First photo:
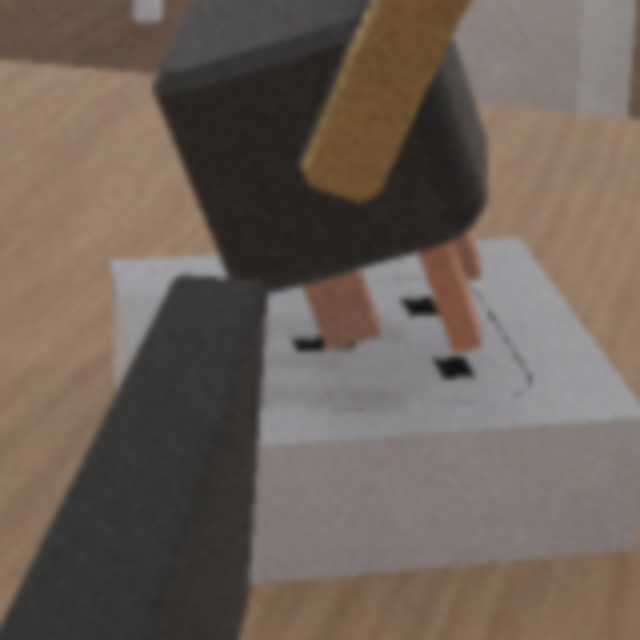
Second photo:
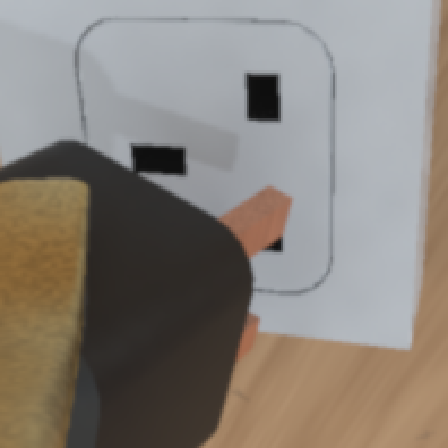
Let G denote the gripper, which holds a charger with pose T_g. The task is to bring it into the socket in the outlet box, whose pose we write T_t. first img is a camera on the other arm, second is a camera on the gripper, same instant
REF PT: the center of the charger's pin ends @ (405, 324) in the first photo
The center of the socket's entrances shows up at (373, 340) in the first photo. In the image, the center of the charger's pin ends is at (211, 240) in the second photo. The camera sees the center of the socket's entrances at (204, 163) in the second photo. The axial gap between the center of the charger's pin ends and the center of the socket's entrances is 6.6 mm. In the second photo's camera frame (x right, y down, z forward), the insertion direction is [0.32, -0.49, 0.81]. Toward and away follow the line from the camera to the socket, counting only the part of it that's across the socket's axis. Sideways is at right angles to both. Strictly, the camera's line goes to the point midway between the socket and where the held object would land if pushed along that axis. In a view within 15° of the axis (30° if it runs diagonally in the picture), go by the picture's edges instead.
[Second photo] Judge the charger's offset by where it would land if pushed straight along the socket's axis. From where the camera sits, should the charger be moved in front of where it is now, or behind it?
in front
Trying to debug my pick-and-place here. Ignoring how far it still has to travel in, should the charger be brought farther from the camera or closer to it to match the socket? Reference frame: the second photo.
Closer
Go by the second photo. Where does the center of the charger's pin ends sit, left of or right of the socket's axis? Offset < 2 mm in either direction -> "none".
Right
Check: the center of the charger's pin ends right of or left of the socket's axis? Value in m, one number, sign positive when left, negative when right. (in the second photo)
-0.0070
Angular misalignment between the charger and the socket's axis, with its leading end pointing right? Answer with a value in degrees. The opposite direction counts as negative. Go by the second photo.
18
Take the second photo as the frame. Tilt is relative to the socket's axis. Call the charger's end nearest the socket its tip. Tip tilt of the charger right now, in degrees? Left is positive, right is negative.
-18°
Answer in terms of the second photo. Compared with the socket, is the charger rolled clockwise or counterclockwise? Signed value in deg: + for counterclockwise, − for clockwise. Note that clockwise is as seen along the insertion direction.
-15
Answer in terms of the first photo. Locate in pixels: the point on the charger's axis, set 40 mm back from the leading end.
(311, 68)
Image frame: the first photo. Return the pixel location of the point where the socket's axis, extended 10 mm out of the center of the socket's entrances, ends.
(375, 277)
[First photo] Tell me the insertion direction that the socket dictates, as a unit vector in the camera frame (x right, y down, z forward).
[-0.03, 0.92, 0.40]
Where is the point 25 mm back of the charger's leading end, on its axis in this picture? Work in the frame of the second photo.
(102, 313)
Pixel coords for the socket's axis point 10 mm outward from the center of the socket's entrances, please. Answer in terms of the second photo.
(185, 192)
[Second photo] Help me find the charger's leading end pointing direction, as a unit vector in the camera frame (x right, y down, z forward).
[0.62, -0.39, 0.68]
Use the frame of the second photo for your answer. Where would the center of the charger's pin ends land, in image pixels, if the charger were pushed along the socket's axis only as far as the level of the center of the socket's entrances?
(222, 219)
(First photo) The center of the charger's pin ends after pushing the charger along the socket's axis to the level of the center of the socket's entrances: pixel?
(403, 367)
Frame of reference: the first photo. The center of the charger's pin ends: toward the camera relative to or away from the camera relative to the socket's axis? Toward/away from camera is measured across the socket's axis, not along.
Toward
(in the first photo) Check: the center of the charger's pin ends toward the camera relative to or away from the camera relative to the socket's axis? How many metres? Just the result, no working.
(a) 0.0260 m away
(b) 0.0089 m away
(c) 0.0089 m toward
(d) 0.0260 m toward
c
